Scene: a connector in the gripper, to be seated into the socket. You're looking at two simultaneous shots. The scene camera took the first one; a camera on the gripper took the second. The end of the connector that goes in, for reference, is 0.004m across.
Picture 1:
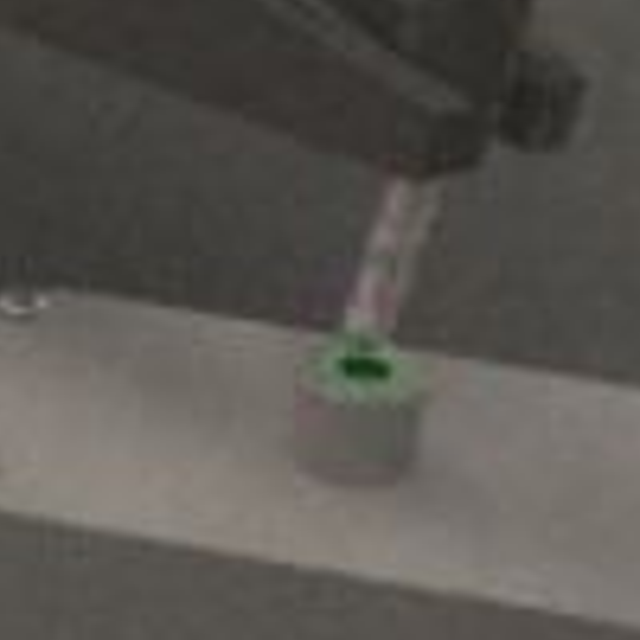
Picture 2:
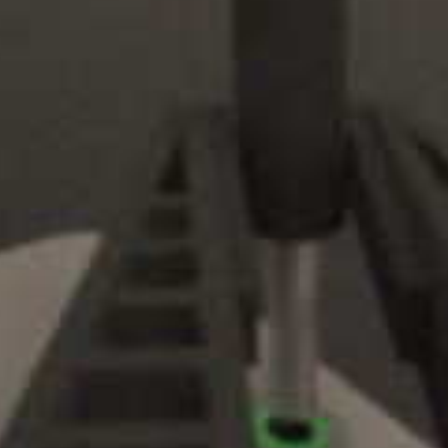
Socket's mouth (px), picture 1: (364, 368)
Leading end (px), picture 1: (361, 343)
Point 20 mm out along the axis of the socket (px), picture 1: (402, 147)
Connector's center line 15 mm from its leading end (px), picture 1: (416, 178)
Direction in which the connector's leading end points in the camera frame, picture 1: [-0.22, 0.89, 0.40]
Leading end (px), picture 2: (293, 413)
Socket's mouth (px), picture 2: (289, 429)
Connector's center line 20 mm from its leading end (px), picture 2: (291, 195)
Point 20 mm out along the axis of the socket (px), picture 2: (320, 222)
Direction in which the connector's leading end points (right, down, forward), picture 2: [0.04, 0.96, 0.28]
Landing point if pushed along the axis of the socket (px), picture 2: (290, 433)
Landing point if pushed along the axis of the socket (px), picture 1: (358, 365)

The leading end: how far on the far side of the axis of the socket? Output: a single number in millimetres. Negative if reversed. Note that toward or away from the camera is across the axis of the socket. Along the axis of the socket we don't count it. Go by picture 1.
0.4

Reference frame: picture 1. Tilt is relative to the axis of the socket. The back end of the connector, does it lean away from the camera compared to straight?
Yes

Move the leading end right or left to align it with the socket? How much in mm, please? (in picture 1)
0.5 mm right

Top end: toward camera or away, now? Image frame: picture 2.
away

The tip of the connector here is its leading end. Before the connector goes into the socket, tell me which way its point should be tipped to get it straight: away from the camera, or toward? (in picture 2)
Away
